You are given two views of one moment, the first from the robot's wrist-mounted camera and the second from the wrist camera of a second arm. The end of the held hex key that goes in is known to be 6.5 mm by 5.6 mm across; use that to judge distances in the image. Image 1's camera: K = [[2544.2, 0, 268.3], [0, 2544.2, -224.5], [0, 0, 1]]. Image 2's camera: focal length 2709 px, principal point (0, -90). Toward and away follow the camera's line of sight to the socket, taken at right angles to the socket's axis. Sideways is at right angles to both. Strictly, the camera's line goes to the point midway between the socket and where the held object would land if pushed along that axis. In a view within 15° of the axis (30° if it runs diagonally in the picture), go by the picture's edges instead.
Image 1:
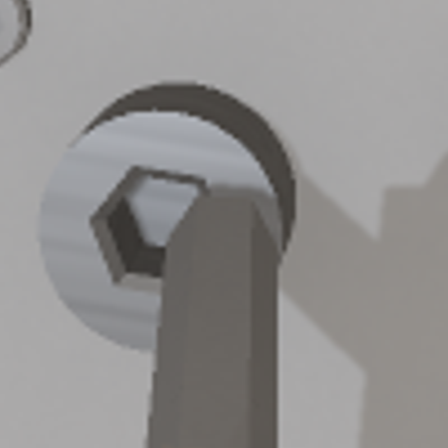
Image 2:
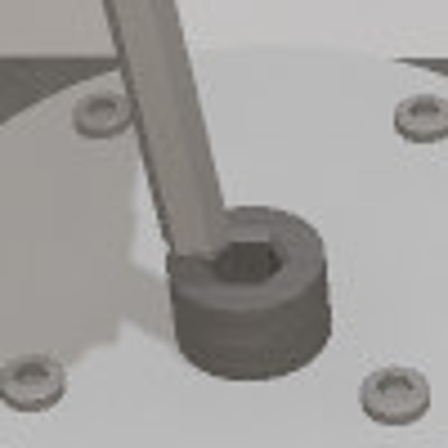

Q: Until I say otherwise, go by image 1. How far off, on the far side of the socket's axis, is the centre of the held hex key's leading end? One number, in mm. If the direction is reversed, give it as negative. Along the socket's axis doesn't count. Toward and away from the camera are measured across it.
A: -2
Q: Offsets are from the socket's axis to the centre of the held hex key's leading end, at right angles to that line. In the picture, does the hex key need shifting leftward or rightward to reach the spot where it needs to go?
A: It needs shifting leftward.
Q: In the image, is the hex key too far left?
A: No
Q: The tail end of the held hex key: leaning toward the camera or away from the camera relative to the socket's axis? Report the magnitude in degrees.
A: 3.5° away
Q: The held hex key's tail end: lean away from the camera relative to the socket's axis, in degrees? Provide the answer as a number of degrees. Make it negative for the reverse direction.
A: +3.5
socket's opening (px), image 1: (159, 232)
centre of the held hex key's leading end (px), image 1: (222, 239)
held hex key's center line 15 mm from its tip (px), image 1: (217, 345)
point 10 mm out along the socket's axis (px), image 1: (133, 277)
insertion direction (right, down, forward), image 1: [0.11, -0.08, 0.99]
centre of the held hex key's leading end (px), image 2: (197, 240)
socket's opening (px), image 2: (245, 257)
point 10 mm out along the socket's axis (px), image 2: (235, 173)
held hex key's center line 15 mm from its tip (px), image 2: (164, 103)
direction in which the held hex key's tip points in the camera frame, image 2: [0.24, 0.88, 0.41]
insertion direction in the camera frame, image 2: [0.14, 0.83, 0.53]
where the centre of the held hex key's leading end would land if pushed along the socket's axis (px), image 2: (200, 263)
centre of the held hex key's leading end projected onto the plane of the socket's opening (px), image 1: (227, 227)
